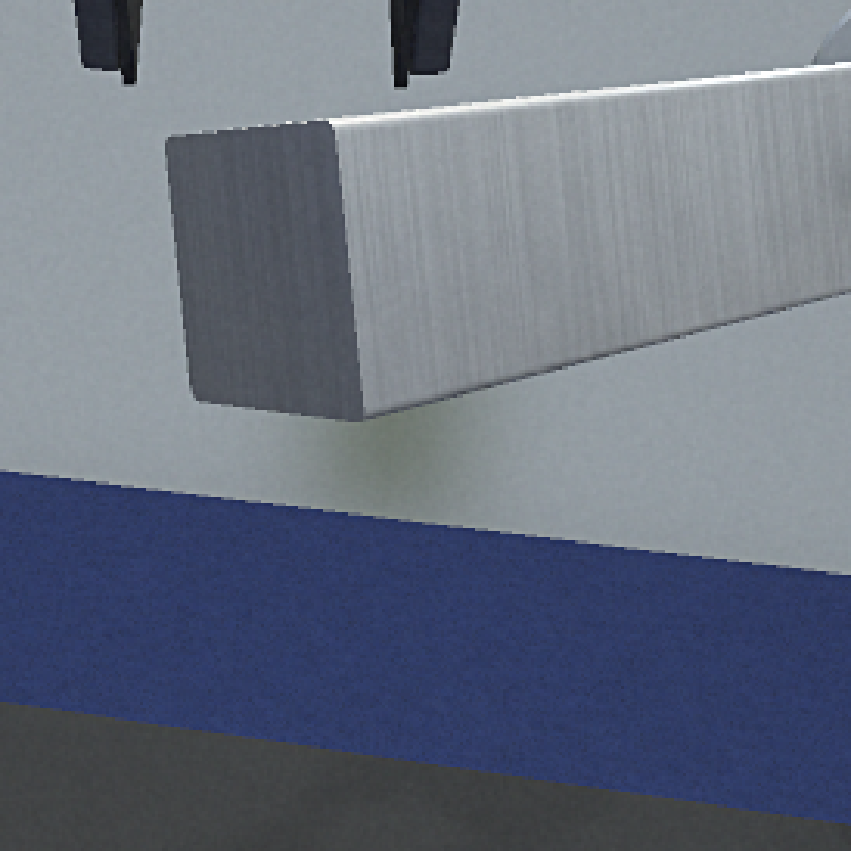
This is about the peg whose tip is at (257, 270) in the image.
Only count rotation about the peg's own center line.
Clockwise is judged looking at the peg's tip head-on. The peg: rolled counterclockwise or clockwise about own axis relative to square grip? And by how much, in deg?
Counterclockwise, 6°
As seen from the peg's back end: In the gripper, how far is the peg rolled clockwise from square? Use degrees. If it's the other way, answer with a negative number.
6
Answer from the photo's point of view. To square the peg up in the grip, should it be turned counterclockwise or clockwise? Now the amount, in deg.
Clockwise, 6°
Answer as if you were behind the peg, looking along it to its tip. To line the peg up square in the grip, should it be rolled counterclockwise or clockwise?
Counterclockwise
